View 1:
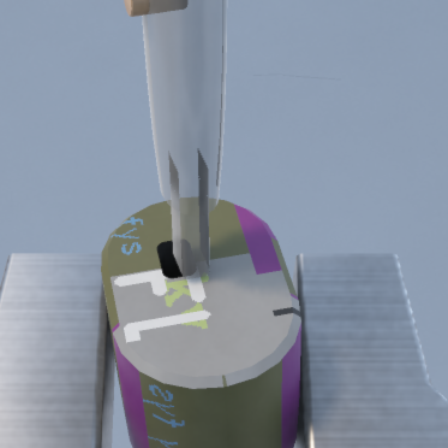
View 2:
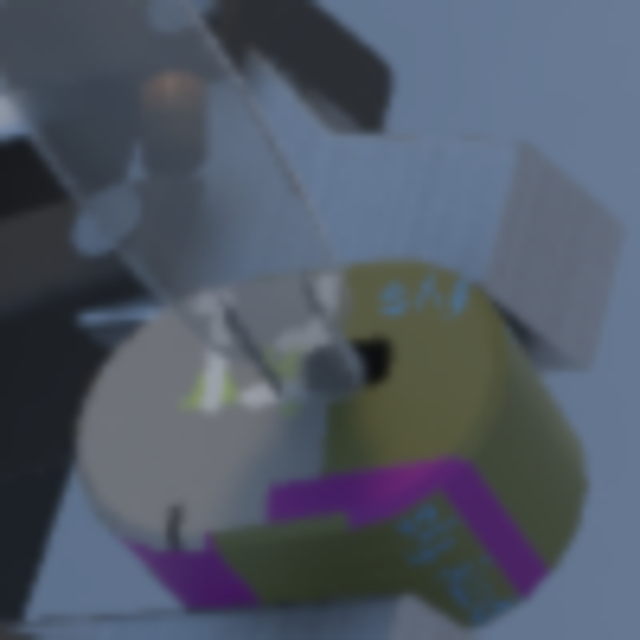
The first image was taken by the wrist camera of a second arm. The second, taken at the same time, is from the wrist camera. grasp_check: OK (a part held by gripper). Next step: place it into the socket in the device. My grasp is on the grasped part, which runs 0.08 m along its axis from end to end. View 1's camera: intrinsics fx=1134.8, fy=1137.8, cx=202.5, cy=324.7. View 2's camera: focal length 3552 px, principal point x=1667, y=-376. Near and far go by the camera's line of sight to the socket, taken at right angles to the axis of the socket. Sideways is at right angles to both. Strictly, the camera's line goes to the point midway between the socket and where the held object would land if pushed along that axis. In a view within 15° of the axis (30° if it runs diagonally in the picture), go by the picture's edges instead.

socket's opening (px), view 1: x=176, y=258
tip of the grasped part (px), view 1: x=191, y=263
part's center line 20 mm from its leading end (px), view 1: x=185, y=64
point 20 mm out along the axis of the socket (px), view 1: x=159, y=72
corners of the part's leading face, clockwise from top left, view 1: x=171, y=251, x=198, y=246, x=211, y=275, x=184, y=281
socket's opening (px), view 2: x=348, y=365
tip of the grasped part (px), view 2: x=322, y=385
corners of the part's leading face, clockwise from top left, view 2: x=282, y=372, x=361, y=357, x=362, y=398, x=282, y=413
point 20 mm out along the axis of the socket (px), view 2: x=215, y=188
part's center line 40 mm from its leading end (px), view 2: x=81, y=25
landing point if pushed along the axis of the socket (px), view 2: x=324, y=387
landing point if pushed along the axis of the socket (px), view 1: x=191, y=265

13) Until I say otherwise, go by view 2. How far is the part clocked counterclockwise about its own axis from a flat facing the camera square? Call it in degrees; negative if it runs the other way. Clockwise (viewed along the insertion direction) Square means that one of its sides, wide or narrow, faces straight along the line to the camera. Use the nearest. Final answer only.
-27

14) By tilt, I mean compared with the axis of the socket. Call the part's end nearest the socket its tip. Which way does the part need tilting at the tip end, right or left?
Right

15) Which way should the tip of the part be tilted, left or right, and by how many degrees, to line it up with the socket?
Right, 2 degrees

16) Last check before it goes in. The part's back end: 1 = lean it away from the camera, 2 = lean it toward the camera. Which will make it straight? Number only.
1

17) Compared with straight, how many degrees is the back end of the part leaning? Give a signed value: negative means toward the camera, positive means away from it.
-4°

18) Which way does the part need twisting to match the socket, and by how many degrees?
Clockwise, 5°

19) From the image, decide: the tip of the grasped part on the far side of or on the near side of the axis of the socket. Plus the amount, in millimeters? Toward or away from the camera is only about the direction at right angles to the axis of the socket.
0 mm

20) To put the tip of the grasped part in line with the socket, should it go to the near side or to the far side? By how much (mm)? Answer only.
0 mm

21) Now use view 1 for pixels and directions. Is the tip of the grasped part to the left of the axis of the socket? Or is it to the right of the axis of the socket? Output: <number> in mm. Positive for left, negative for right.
-1

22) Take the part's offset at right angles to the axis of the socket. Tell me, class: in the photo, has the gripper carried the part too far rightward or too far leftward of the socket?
It has carried it too far rightward.
